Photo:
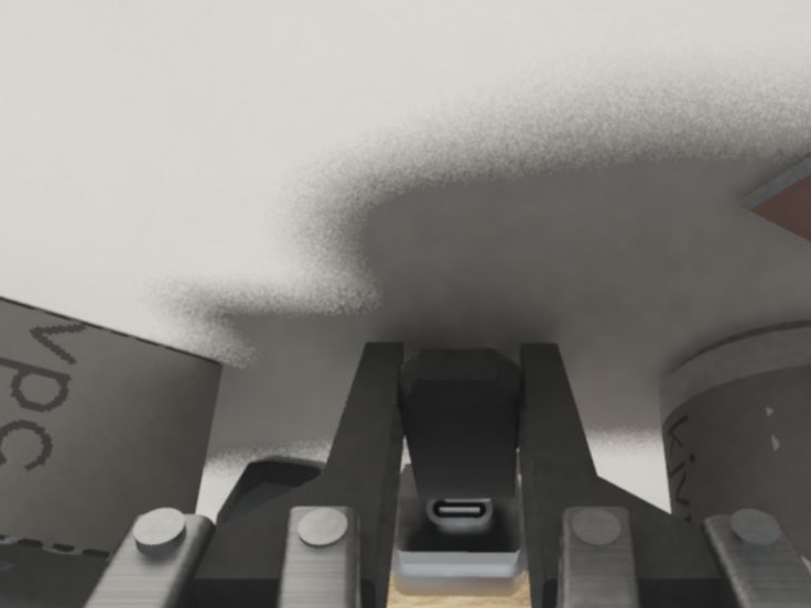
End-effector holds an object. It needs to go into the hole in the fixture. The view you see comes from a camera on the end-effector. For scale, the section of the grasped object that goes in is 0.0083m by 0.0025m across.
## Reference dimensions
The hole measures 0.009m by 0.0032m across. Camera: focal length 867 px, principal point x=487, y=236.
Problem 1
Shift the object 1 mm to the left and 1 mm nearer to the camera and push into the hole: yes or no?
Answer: No. Swing the object's back end 2.5 degrees to the right, pivoting on its leading end. Then make that move, and guide it straight in.
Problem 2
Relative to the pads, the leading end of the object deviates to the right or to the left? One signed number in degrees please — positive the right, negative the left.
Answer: +2.0
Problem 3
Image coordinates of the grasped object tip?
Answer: x=467, y=494
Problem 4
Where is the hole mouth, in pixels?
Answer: x=459, y=508
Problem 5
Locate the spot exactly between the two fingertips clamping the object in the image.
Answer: x=461, y=386
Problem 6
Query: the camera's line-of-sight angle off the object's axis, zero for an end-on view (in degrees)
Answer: 18.6 degrees
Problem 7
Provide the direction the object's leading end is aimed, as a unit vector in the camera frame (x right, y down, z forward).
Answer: [0.01, 0.57, 0.82]
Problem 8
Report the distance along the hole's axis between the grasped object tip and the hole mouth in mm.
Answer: 5 mm
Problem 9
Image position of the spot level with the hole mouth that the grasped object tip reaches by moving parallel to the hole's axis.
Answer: x=467, y=502
